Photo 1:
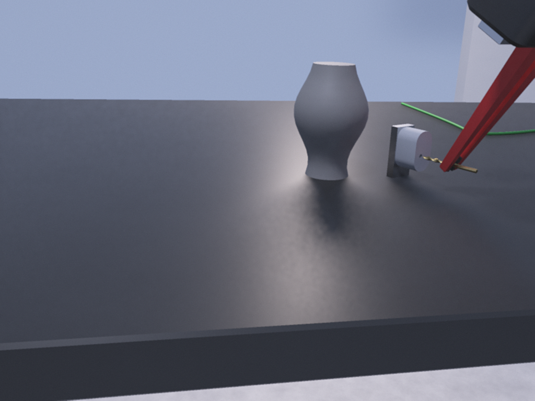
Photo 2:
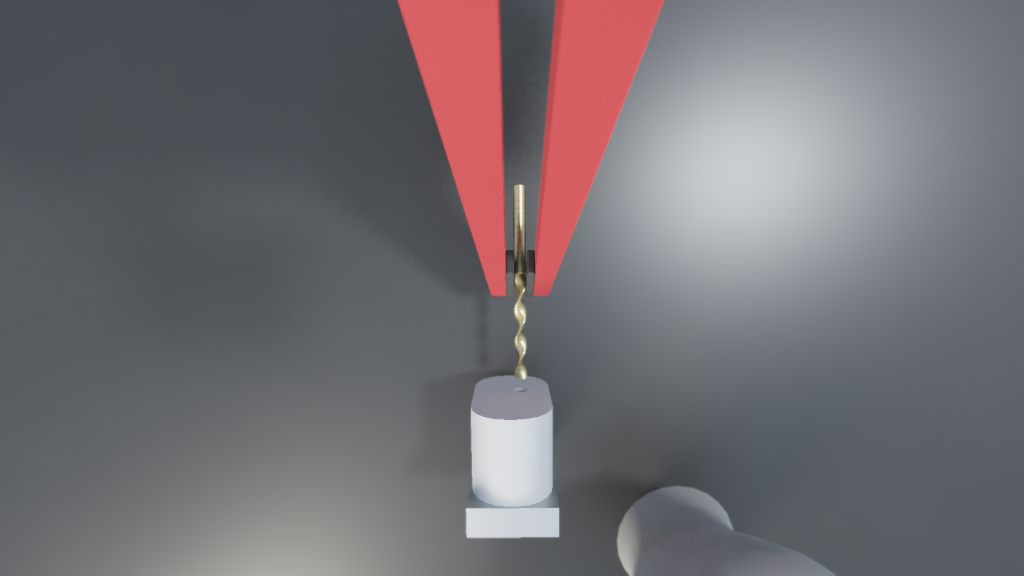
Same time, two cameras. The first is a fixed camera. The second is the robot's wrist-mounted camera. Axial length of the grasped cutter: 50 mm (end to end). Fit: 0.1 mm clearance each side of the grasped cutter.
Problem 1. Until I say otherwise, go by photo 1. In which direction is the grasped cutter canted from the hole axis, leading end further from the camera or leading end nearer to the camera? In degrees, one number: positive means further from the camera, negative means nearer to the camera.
0
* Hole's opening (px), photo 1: [420, 156]
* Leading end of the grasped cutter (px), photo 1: [424, 157]
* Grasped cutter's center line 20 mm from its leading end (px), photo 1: [444, 162]
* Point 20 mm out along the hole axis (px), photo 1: [440, 161]
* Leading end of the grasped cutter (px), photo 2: [520, 377]
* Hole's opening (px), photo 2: [520, 389]
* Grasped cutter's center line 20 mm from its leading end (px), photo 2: [520, 301]
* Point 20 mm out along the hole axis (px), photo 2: [520, 315]
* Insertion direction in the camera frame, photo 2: [0.01, 0.99, 0.12]
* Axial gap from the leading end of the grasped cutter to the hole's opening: 3 mm
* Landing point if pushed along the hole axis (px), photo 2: [520, 389]
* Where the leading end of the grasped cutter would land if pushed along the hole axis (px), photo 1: [420, 156]
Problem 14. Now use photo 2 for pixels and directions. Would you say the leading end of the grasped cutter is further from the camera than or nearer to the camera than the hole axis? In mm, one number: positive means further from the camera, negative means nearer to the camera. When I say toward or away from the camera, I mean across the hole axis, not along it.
0
